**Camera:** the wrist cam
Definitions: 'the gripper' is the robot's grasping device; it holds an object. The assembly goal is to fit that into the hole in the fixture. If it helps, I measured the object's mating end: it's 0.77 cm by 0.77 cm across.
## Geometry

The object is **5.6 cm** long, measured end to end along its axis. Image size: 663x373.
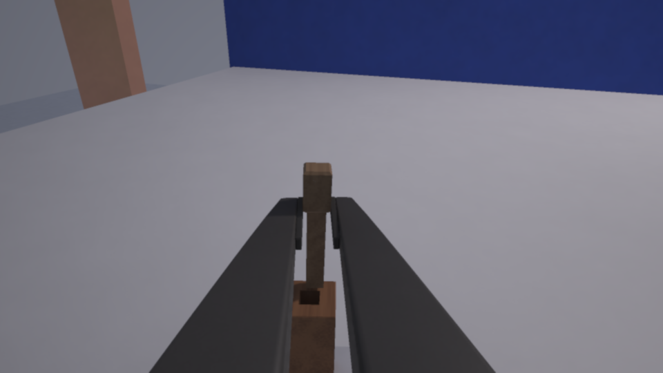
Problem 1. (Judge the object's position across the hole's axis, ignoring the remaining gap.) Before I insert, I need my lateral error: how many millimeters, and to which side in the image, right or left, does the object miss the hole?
2.2 mm, right

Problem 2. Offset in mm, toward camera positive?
-6.8 mm

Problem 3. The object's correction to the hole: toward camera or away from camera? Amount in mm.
Toward camera, 6.8 mm.
